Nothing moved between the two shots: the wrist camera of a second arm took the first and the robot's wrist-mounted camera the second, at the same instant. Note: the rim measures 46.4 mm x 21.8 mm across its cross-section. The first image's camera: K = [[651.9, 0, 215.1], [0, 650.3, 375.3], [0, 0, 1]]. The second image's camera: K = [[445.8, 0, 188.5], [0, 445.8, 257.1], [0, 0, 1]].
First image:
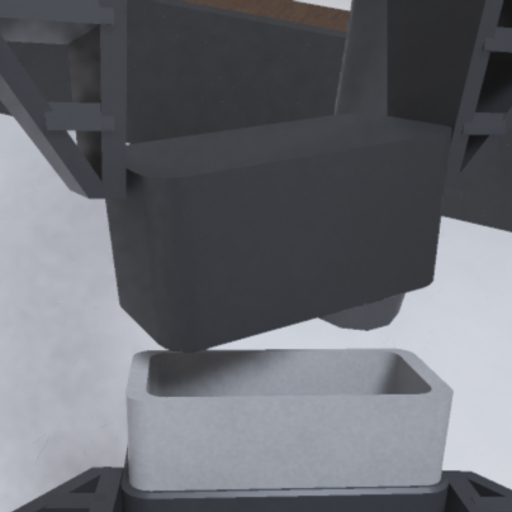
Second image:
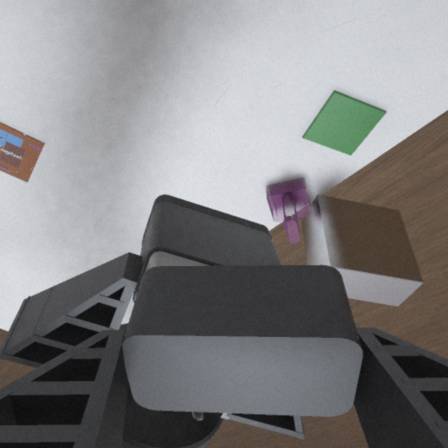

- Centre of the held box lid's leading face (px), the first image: x=278, y=290
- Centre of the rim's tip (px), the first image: x=282, y=371
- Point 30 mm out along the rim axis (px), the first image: x=293, y=165
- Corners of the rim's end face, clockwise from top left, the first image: x=133, y=350, x=409, y=348, x=461, y=397, x=123, y=401
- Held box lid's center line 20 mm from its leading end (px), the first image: x=277, y=169
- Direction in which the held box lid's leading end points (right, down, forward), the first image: [0.05, 0.87, 0.50]
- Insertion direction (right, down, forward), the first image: [-0.01, 0.94, 0.35]
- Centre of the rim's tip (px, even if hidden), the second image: x=214, y=323
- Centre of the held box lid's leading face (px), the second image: x=239, y=303
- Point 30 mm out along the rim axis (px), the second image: x=222, y=401
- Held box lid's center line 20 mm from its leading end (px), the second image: x=238, y=362
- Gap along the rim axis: 0.91 cm
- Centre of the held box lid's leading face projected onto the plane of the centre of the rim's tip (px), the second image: x=236, y=285
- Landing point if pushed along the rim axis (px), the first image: x=275, y=342
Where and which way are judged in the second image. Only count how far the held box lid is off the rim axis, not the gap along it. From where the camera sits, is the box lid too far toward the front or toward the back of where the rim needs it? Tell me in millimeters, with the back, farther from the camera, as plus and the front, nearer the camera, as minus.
-12.4 mm
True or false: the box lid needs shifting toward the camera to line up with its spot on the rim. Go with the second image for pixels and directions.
False
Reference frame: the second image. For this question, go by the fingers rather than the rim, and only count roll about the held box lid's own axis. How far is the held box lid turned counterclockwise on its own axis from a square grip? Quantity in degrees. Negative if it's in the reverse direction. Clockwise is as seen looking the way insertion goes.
5
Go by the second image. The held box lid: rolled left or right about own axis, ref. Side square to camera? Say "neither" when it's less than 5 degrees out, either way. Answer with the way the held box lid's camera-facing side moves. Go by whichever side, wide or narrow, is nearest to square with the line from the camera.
neither
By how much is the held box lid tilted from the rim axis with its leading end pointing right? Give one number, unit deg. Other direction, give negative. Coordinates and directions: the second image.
8
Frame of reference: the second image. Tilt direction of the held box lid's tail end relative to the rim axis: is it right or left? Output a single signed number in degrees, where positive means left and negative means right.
8
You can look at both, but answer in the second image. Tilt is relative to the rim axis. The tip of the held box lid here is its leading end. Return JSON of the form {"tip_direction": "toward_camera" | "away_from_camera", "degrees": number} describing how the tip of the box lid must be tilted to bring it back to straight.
{"tip_direction": "away_from_camera", "degrees": 6}
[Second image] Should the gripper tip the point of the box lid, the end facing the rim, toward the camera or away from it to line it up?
Away from it
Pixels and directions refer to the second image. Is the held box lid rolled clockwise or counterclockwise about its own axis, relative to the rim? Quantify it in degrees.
Counterclockwise, 24 degrees
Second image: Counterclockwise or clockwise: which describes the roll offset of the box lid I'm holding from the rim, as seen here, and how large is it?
Counterclockwise, 24°.
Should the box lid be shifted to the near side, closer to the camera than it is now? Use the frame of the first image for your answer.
Yes
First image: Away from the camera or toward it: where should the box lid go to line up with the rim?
Toward it
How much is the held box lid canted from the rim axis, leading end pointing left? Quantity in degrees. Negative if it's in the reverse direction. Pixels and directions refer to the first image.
-3
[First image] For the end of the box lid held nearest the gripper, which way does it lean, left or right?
left
